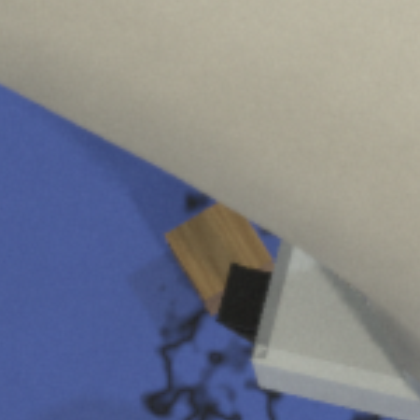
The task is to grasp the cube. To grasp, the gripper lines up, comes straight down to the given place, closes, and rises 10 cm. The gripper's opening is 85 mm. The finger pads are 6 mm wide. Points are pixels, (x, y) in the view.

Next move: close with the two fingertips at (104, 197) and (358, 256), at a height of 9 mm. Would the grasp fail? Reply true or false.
true
